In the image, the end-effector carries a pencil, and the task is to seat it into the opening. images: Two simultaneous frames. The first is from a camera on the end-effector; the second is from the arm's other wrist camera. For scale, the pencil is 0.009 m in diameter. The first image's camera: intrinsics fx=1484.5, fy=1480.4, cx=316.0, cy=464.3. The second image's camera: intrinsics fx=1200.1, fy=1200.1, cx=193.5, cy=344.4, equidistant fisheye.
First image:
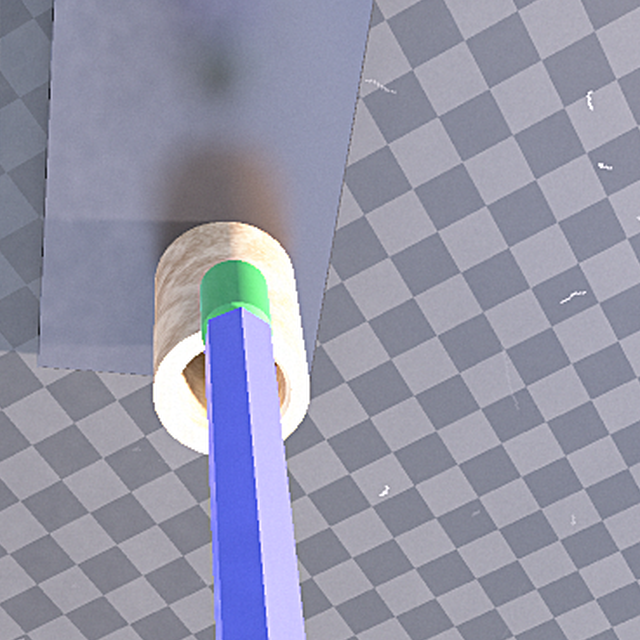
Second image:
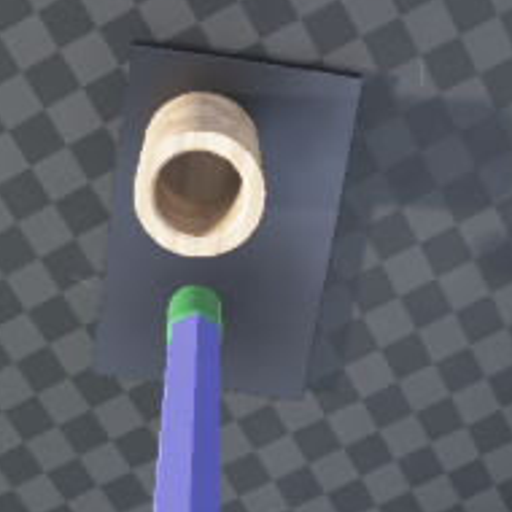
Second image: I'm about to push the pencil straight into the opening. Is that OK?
No. Shift the pencil 19.1 mm closer to the camera. Then guide it straight in.
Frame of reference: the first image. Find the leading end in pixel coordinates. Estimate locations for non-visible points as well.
(233, 286)
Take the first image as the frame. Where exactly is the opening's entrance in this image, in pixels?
(231, 393)
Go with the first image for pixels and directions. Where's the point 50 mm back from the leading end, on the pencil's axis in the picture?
(250, 517)
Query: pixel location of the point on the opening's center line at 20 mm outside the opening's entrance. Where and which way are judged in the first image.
(237, 476)
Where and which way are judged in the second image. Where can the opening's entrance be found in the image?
(199, 194)
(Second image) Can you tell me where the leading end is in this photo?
(195, 307)
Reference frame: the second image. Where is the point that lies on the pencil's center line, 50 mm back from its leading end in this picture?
(189, 448)
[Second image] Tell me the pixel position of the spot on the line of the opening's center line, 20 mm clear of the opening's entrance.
(197, 232)
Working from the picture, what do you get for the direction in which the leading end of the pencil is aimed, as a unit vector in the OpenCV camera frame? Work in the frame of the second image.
[0.02, -0.41, 0.91]
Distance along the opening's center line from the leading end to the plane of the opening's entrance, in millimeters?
3.6 mm
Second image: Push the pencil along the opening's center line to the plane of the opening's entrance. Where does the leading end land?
(195, 299)
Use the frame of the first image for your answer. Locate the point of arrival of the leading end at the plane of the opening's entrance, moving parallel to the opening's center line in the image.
(232, 273)
